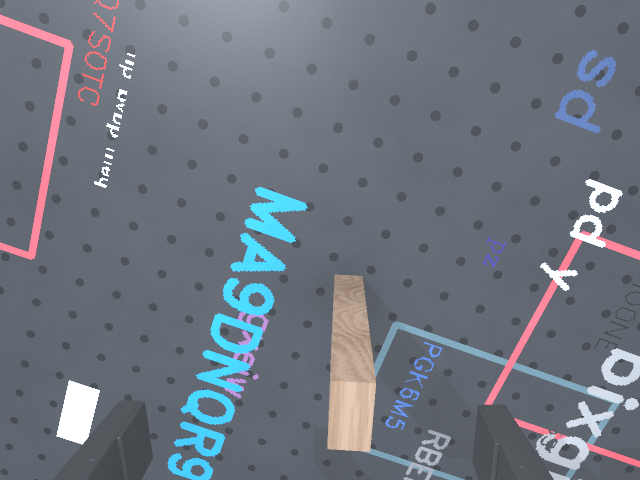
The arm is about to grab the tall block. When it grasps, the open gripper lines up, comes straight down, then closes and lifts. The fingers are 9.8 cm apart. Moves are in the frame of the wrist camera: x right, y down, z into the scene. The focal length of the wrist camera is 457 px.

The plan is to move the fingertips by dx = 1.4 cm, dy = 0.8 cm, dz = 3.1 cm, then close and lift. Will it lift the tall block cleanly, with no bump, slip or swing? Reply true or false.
false
